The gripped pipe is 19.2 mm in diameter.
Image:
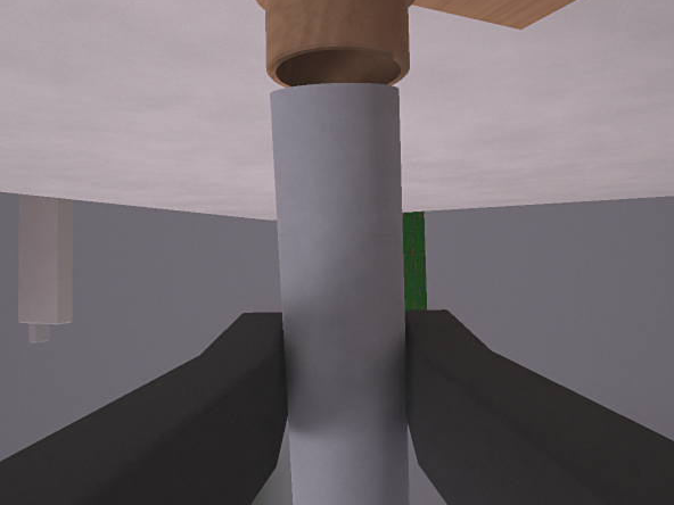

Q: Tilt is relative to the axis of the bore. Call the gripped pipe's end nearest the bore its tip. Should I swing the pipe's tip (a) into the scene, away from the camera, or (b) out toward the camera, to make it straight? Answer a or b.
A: a
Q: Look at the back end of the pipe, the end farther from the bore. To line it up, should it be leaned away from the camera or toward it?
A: Toward it
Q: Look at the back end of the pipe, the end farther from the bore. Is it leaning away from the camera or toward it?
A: Away
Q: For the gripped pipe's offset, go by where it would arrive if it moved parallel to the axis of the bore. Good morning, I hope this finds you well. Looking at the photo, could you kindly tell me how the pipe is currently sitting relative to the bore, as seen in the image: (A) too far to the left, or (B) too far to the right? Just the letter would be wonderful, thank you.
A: A
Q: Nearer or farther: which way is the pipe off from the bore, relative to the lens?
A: Nearer
